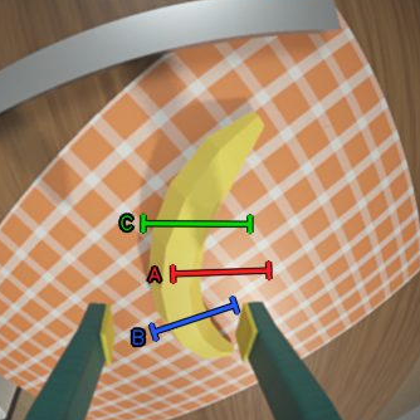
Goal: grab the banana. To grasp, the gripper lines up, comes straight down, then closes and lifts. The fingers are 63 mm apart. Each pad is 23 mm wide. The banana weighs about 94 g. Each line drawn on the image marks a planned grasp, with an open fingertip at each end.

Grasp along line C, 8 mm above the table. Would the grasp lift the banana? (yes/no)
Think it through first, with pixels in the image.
Open fingertips: (143, 223) and (250, 224)
Way in: clear.
The fingers overlap it by 19 mm from their tips.
Width at the pads: 39 mm
Once gripped, the pads press on it head-on.
Weight: about 94 g
Center of mass: (192, 273), 31 mm horizontally from the middle of where it's gripped
The pads can hold that.
Answer: yes
